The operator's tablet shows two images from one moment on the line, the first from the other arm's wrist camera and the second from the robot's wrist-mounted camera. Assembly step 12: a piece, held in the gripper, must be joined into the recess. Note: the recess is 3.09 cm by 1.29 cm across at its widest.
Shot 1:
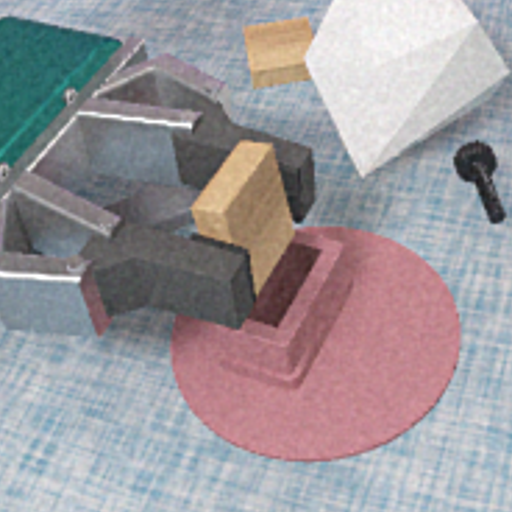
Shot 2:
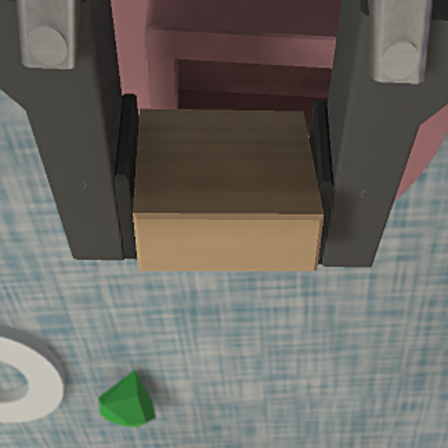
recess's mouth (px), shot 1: (280, 281)
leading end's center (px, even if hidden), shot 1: (259, 265)
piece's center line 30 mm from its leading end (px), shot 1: (233, 179)
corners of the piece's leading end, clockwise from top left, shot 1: (267, 231), (293, 235), (251, 302), (224, 296)
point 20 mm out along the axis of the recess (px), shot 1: (272, 233)
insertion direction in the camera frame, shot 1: [0.08, 0.74, 0.67]
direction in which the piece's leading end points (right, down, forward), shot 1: [0.18, 0.79, 0.59]
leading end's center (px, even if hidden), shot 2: (222, 136)
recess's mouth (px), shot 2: (259, 99)
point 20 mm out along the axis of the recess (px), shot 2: (261, 170)
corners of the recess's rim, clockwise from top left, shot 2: (174, 58), (348, 69), (337, 137), (176, 128)
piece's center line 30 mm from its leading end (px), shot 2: (228, 237)
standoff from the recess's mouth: 13.7 mm
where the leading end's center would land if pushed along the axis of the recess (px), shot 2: (222, 89)
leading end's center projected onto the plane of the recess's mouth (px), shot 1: (265, 297)

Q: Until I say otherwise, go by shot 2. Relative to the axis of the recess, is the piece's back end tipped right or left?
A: right

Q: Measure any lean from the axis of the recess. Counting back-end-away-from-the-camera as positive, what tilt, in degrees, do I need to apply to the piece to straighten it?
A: 7 degrees

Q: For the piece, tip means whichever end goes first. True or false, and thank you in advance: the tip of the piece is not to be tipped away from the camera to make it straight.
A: True

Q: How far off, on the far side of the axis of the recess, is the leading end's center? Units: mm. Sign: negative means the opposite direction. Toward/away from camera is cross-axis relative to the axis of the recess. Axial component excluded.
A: -1.8

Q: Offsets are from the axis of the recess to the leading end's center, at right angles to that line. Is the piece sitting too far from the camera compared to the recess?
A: No

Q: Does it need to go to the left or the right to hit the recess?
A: right

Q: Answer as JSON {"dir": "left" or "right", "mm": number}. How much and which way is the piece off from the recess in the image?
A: {"dir": "left", "mm": 6.7}

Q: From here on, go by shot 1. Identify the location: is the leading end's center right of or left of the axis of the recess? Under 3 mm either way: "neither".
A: left
